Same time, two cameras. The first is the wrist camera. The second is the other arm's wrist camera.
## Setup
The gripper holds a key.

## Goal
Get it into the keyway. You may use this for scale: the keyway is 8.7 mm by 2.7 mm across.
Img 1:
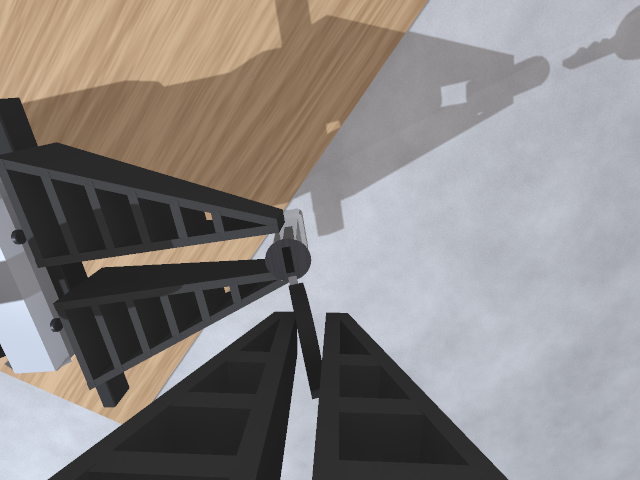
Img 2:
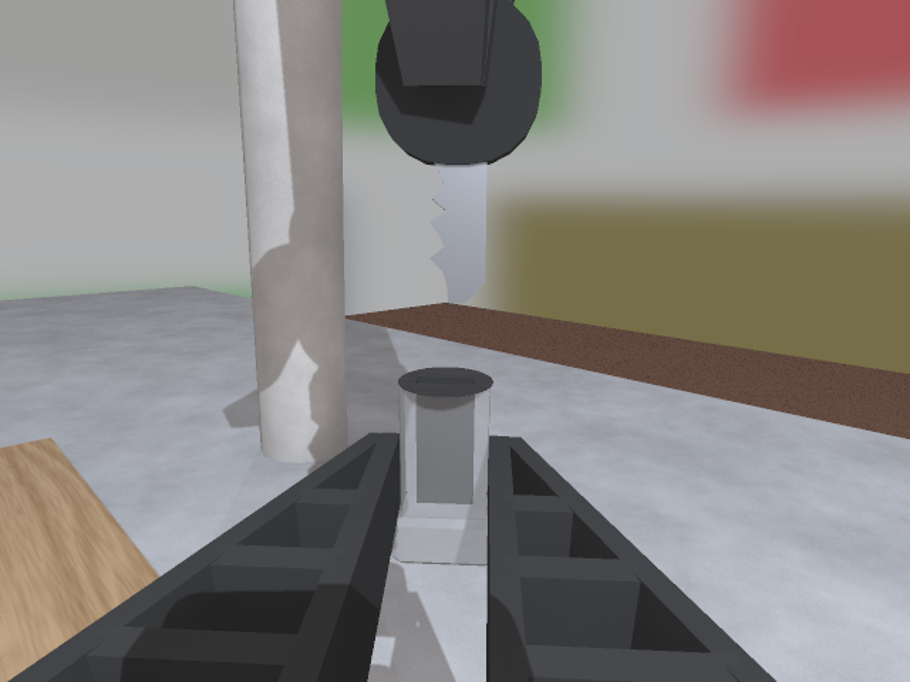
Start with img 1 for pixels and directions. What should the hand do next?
Swing the key's rear end 7 degrees left and 2 degrees to the far side, pivoting on its leading end. Shift the key 1.9 mm left and 1.1 mm to the near side. Then push it straight in.

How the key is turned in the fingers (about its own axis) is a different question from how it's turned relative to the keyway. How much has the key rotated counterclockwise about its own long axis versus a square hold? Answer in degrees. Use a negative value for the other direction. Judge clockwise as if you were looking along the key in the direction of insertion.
9
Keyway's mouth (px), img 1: [288, 260]
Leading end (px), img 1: [292, 280]
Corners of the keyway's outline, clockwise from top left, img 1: [281, 247], [290, 246], [294, 272], [286, 273]
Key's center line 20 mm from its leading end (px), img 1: [301, 313]
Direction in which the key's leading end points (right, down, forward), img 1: [-0.16, -0.32, 0.94]
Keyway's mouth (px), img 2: [445, 381]
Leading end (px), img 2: [457, 302]
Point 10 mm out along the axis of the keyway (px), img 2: [445, 316]
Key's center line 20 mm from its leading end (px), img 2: [457, 163]
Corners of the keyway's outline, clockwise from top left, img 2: [417, 377], [475, 379], [474, 384], [415, 383]
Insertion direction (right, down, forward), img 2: [-0.01, 0.97, 0.25]
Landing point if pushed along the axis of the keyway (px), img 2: [456, 378]
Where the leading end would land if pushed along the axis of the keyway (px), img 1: [293, 263]
